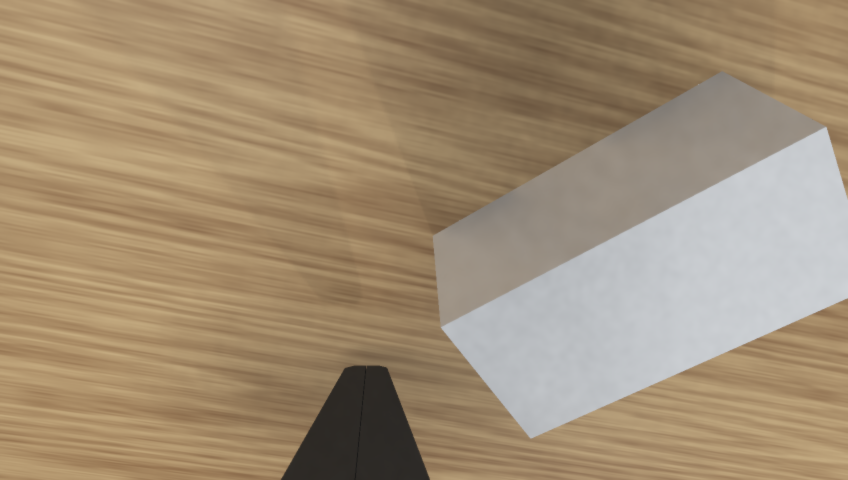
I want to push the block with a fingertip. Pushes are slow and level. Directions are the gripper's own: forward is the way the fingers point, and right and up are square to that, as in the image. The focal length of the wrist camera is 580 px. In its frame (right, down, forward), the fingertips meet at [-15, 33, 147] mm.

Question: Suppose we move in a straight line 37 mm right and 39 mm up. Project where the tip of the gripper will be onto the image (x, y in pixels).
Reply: [527, 238]

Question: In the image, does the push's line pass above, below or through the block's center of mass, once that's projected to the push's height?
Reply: Above it

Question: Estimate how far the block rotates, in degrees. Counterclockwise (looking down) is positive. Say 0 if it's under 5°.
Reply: -14
